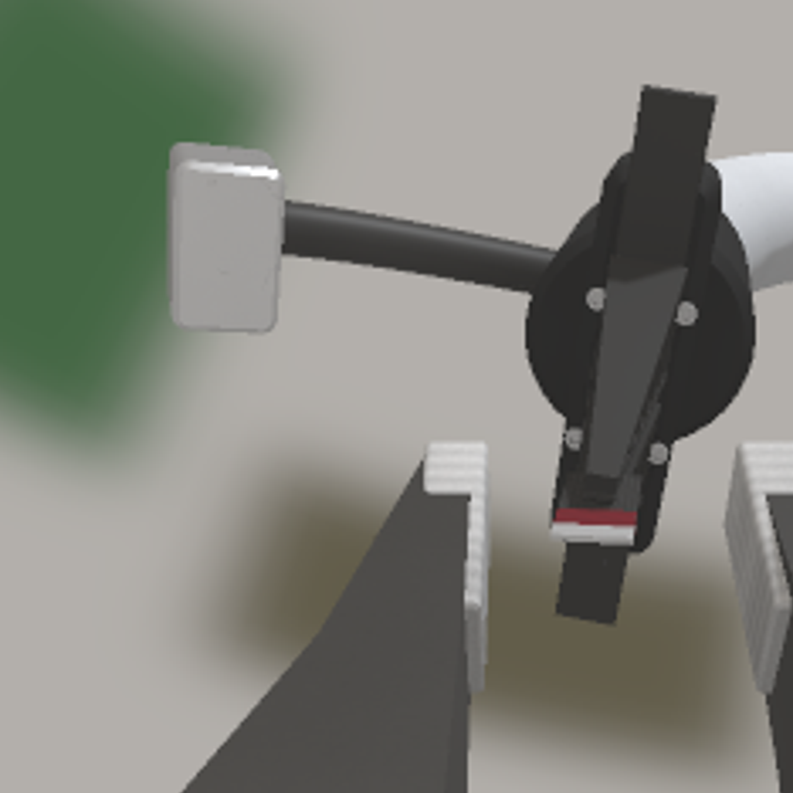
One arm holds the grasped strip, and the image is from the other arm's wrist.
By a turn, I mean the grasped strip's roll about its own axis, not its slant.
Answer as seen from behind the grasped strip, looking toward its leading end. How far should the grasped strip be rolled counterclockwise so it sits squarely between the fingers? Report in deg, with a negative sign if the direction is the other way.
8
